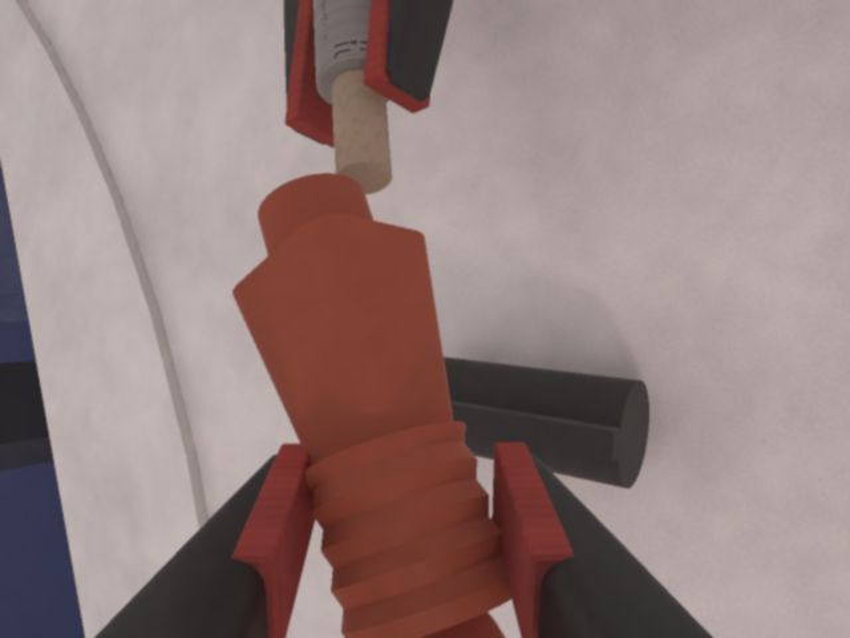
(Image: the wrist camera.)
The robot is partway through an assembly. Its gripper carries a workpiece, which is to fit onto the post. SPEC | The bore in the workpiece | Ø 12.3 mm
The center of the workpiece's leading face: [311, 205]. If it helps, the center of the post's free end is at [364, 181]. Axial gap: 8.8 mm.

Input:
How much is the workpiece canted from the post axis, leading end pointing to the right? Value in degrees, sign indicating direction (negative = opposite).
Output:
-13
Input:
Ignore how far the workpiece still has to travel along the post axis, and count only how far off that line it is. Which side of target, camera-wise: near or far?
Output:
Near.
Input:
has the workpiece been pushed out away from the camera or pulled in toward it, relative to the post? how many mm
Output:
pulled in toward the camera, 6 mm
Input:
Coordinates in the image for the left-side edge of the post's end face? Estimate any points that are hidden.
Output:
[339, 182]
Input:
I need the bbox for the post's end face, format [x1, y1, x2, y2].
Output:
[339, 167, 388, 194]
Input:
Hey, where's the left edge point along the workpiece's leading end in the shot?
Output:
[257, 217]
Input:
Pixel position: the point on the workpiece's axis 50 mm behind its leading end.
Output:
[389, 465]
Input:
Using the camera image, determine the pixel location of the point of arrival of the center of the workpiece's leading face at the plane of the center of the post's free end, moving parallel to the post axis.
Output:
[310, 165]
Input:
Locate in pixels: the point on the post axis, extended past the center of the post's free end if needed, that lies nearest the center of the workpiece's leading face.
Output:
[366, 219]
